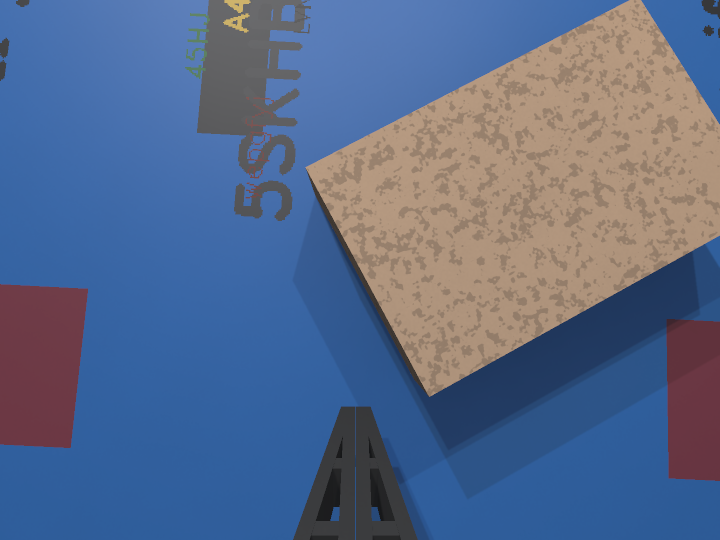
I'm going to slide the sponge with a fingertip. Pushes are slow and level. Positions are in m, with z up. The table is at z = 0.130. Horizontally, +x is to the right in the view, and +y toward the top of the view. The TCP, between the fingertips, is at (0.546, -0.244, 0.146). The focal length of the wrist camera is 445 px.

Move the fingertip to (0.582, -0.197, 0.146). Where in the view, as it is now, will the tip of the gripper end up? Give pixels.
(480, 255)

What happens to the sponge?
It slides along with almost no turn.

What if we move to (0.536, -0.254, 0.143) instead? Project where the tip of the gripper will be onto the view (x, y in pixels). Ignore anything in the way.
(320, 455)
